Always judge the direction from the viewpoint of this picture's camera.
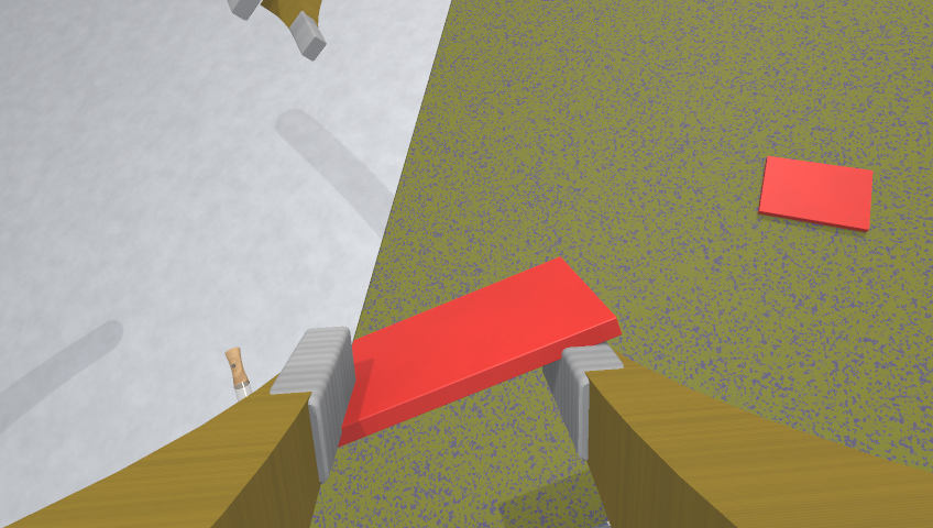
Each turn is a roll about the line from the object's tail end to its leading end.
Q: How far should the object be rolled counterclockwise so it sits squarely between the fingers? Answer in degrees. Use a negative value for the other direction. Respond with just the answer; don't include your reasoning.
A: -19
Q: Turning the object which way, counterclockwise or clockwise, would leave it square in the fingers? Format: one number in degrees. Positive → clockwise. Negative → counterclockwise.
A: 19
